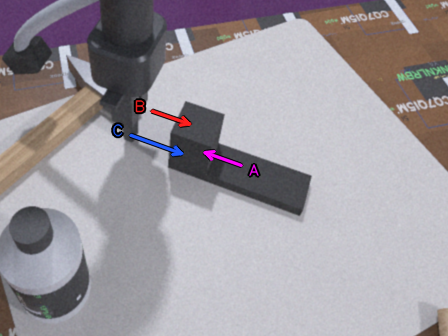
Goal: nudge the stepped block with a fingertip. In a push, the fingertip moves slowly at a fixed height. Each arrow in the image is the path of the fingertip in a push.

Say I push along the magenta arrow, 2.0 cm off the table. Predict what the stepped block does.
It slides along with almost no turn.
